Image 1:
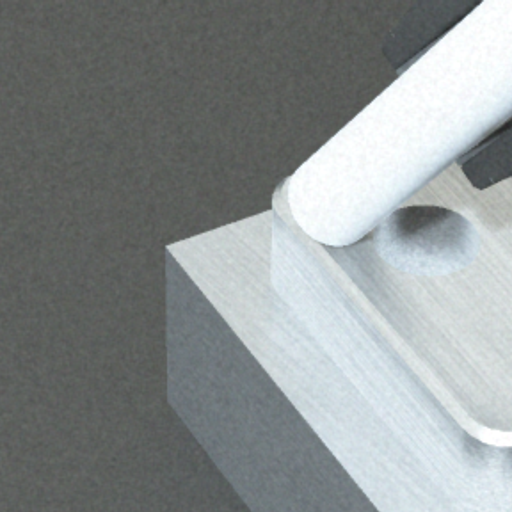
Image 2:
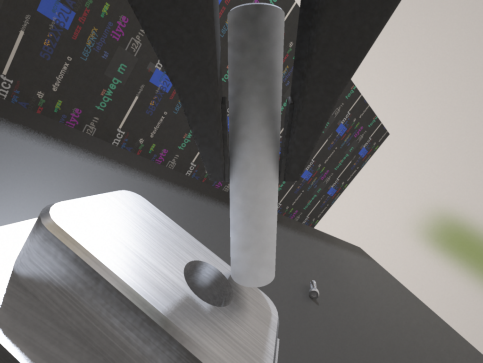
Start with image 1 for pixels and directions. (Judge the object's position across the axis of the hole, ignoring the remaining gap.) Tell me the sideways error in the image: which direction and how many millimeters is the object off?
Left, 20.8 mm

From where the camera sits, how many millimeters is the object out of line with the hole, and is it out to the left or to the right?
20.8 mm, to the left

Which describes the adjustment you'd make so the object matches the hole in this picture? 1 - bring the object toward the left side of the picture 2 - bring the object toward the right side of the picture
2

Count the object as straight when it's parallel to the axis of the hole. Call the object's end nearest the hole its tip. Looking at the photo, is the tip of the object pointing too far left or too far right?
It's pointing too far left.

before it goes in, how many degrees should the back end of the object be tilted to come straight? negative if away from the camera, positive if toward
-24°

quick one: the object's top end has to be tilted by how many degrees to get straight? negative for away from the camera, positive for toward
-24°

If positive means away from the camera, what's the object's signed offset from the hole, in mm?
+2.4 mm

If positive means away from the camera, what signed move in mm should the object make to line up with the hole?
-2.4 mm

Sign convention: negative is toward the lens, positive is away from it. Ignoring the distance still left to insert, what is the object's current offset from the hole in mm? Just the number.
2.4
